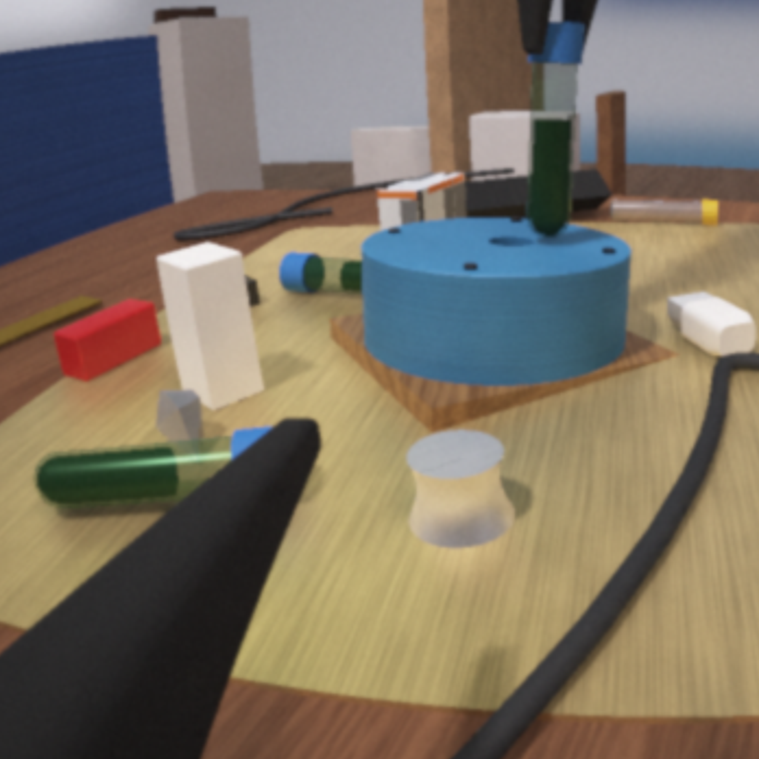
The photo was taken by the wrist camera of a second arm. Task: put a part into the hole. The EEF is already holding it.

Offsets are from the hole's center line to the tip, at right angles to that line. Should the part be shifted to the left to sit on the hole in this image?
Yes
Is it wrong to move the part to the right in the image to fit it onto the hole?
Yes
